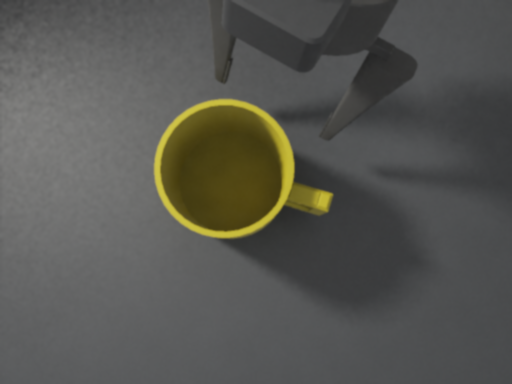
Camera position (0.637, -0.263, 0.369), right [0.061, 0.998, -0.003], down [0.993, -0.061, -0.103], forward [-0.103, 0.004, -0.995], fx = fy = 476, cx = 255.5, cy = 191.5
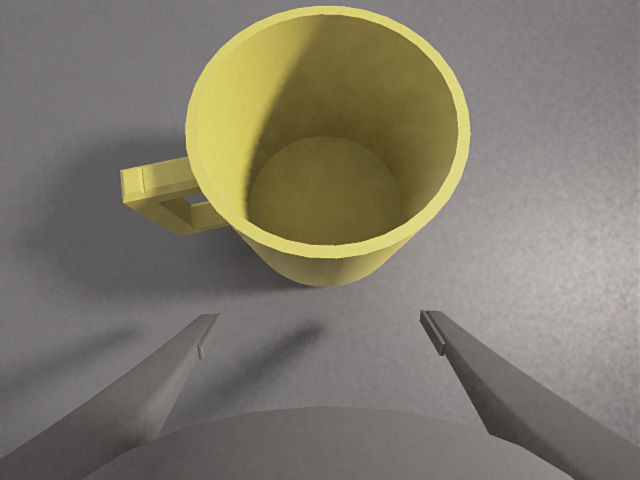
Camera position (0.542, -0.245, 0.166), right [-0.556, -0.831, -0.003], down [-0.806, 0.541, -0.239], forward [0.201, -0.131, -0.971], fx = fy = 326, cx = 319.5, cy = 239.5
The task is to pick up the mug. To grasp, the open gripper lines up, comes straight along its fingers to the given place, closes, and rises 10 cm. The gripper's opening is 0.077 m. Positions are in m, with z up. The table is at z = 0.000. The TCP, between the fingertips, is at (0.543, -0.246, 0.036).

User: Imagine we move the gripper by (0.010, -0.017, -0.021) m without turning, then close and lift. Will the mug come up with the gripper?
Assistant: No

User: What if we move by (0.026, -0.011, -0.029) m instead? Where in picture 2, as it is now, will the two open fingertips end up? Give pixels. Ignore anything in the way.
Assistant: (232, 261) and (387, 259)
